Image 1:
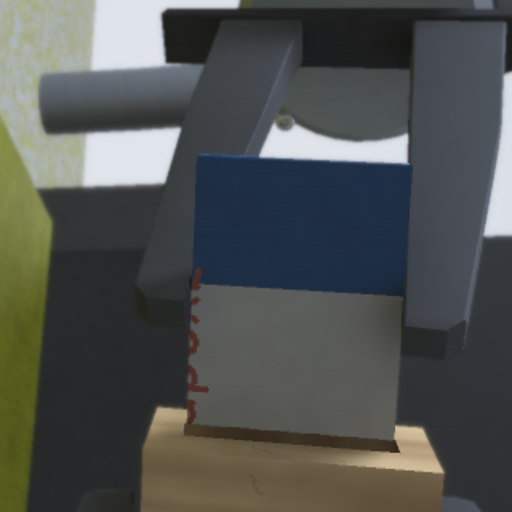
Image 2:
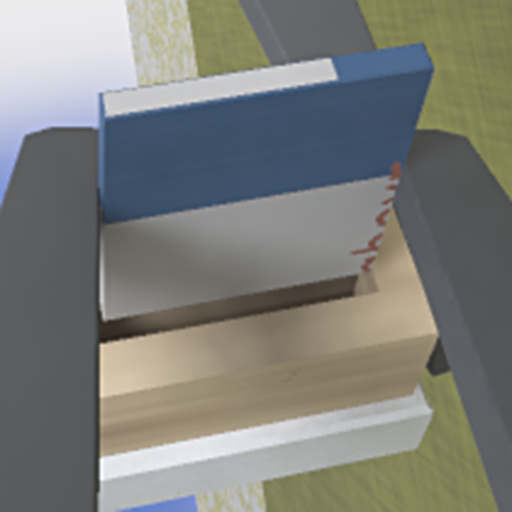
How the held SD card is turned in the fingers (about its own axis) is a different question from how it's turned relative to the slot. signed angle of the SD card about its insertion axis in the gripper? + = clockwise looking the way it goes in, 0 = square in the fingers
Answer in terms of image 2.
-10°
